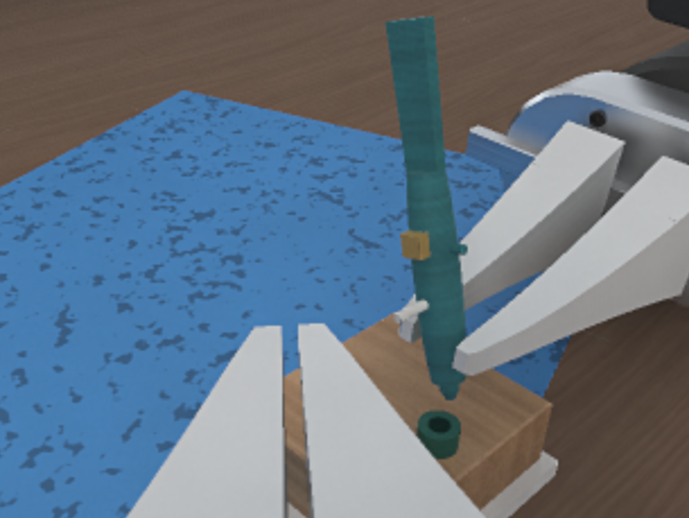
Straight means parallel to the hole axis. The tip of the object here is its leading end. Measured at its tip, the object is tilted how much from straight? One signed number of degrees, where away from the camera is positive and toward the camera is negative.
-13°
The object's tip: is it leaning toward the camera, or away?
toward
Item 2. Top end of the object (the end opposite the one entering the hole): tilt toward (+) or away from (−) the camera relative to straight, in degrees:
-13°
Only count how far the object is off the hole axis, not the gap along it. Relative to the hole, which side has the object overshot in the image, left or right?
Right
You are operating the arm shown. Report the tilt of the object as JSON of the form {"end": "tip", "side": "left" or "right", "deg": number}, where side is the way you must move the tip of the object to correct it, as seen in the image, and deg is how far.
{"end": "tip", "side": "left", "deg": 12}
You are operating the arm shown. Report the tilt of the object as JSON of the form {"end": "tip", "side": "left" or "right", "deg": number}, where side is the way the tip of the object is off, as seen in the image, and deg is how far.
{"end": "tip", "side": "right", "deg": 12}
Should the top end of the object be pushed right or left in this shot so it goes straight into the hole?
Right.
